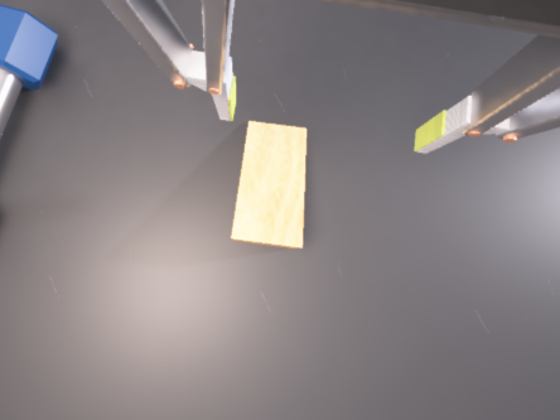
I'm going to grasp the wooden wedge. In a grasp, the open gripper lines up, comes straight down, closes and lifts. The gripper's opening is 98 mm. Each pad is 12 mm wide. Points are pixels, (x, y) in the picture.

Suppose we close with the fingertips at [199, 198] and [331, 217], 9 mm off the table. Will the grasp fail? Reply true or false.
false
